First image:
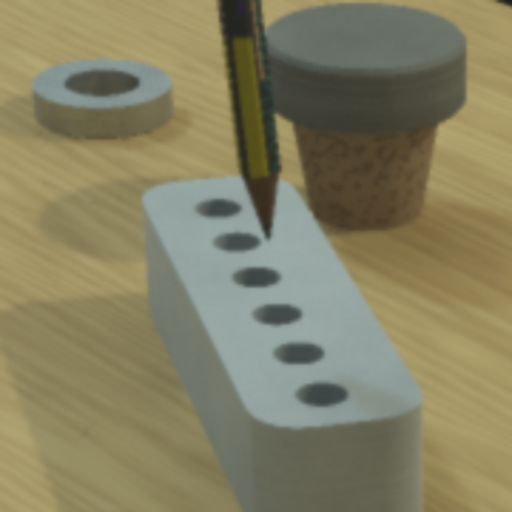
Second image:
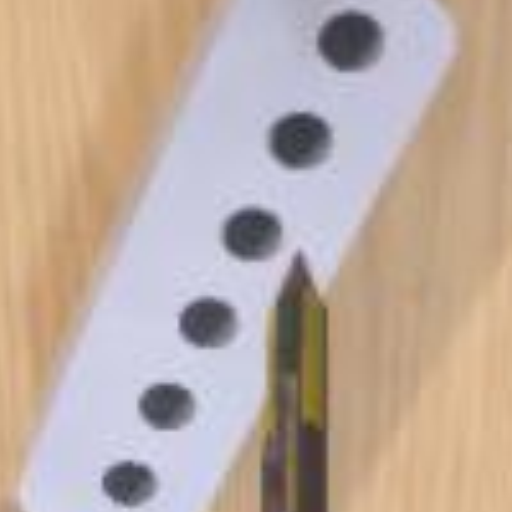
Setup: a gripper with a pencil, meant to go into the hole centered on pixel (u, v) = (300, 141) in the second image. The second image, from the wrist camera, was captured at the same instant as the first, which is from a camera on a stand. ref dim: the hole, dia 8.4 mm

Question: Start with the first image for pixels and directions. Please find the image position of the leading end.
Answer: [268, 239]
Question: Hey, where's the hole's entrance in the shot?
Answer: [298, 353]
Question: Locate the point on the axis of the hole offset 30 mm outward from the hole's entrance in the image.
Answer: [293, 177]
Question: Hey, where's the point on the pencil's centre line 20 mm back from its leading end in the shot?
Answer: [252, 113]
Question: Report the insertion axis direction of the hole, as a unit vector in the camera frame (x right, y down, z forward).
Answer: [-0.04, 0.83, 0.56]
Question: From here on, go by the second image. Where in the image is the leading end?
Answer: [299, 253]
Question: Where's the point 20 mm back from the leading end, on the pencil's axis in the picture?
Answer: [297, 363]
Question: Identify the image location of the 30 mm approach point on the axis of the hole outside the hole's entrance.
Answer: [307, 246]
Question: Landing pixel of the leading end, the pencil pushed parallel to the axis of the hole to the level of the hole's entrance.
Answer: [296, 194]
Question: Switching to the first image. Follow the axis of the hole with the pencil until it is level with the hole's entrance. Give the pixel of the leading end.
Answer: [271, 336]
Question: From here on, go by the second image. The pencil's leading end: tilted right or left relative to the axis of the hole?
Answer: Right
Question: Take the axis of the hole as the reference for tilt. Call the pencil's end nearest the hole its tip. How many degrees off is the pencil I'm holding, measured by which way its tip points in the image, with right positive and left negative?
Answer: 3°
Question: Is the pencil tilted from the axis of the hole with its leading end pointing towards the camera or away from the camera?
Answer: Towards
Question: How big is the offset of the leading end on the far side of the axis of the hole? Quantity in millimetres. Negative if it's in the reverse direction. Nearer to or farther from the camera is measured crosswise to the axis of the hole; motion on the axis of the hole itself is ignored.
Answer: 7.8
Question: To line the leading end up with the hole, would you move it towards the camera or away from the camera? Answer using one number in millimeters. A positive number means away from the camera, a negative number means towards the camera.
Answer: -7.8
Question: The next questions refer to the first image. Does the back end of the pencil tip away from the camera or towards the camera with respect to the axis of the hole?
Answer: Away
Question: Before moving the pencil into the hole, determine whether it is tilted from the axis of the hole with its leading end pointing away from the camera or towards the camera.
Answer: Towards
